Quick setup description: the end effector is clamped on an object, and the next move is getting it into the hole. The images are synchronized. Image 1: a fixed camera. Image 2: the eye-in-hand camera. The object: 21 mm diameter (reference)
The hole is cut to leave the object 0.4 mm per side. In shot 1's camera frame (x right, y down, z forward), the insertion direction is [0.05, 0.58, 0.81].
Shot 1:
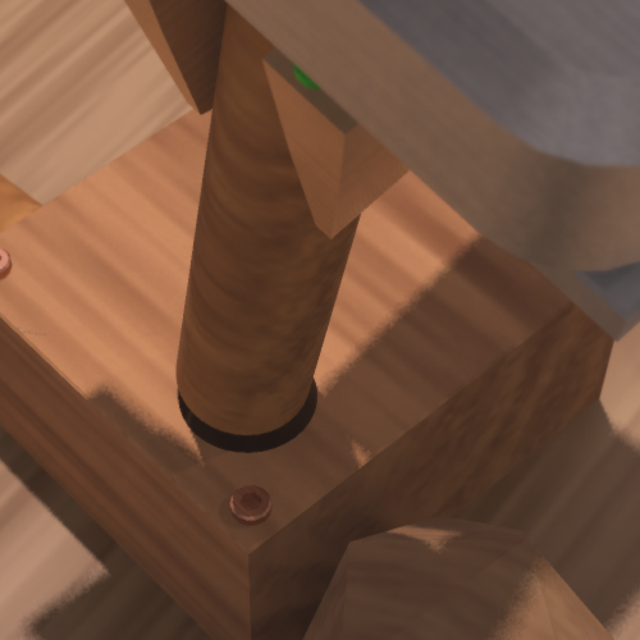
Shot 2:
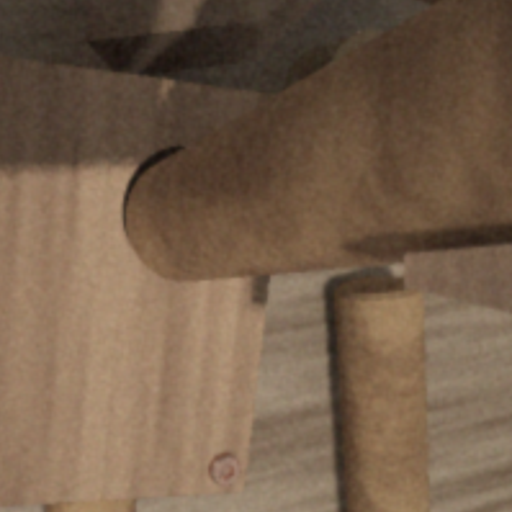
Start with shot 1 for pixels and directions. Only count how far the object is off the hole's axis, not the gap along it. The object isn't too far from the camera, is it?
Yes, it is.
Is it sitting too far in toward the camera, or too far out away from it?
Too far out away from it
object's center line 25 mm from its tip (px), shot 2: (250, 199)
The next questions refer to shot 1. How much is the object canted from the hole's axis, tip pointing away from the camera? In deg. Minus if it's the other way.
8.5
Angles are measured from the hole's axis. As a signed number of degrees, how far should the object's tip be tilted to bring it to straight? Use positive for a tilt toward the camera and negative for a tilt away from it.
+8.5°
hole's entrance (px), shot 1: (247, 395)
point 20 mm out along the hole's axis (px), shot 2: (231, 217)
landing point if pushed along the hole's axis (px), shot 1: (242, 385)
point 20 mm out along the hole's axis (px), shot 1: (245, 314)
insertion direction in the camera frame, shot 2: [-0.30, -0.19, 0.94]
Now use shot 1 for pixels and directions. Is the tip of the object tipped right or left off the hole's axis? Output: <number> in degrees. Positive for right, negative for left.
-6.8
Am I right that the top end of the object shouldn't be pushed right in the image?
Yes
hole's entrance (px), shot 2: (182, 209)
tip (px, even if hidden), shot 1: (242, 378)
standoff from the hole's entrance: 1.9 mm
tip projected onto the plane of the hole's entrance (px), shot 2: (177, 220)
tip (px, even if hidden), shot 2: (181, 221)
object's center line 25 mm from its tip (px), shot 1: (260, 295)
